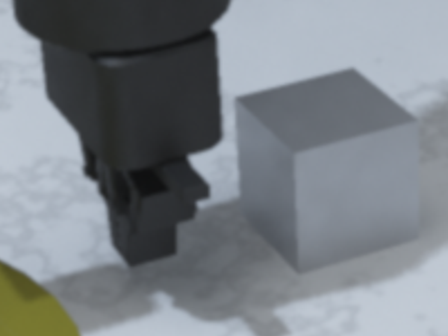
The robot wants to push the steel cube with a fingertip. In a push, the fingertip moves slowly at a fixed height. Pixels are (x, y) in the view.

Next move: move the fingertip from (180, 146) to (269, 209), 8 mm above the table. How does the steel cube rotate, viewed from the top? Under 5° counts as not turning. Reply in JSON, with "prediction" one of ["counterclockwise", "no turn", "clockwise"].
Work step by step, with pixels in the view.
In the view, it goes mostly right.
The center of mass is at (326, 168). Projected to the push's height, it's at (327, 207).
The push's line passes below the center of mass.
Pushing right, below the center of mass, turns it counterclockwise.
Answer: {"prediction": "counterclockwise"}
